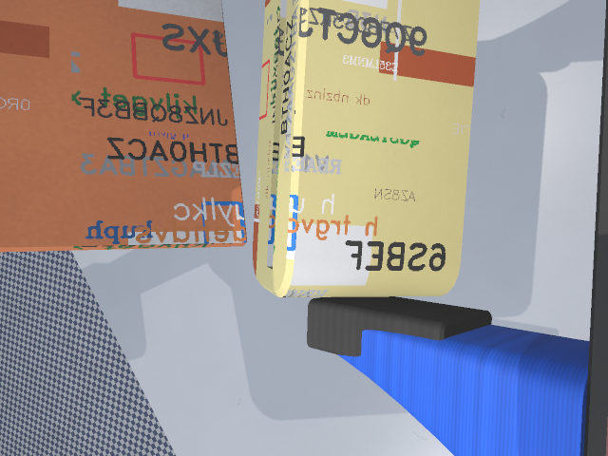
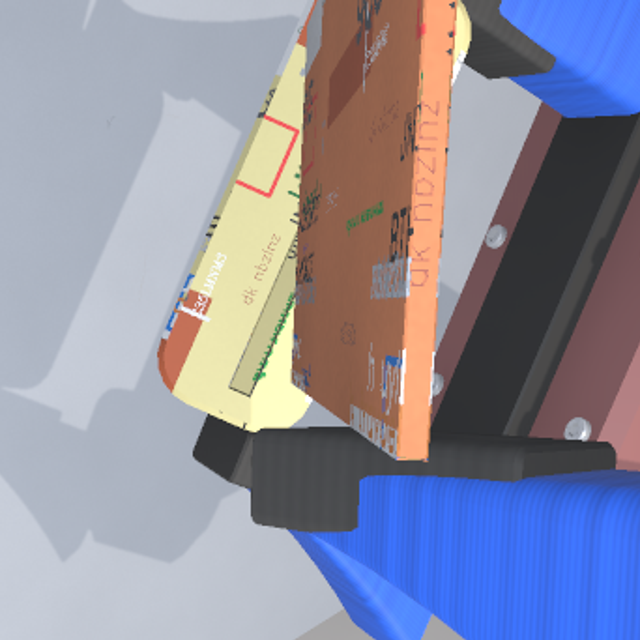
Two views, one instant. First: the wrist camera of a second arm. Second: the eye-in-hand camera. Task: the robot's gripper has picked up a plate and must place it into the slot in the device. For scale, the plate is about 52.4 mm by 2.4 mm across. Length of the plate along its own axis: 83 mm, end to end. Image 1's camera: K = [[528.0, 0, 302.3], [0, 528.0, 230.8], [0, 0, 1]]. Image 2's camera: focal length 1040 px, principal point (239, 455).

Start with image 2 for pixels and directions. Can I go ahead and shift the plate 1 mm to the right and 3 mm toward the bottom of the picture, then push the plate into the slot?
No. Swing the plate's tail end 3° to the left and 4° toward the top of the picture, pivoting on its tip. Roll it 22° clockwise, as seen from its tail end. Then make that move, and push it straight in.
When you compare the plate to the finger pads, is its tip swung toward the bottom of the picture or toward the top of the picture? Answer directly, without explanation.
Up
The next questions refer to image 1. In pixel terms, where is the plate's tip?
(231, 110)
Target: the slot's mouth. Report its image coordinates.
(277, 126)
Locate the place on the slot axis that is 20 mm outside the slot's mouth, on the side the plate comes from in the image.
(169, 115)
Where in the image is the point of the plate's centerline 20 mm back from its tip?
(119, 101)
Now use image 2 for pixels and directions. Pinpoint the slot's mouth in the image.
(307, 236)
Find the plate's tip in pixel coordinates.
(306, 208)
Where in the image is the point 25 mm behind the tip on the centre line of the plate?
(328, 189)
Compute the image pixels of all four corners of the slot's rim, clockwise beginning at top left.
(366, 71), (389, 82), (250, 397), (227, 387)
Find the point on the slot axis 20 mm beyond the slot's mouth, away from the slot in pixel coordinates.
(316, 216)
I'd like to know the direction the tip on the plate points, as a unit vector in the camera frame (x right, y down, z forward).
[-0.05, -0.14, 0.99]
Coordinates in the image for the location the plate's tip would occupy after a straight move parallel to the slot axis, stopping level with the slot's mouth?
(303, 217)
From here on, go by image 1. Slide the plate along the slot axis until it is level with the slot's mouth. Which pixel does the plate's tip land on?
(274, 115)
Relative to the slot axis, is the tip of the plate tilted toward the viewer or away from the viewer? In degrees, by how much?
4° away
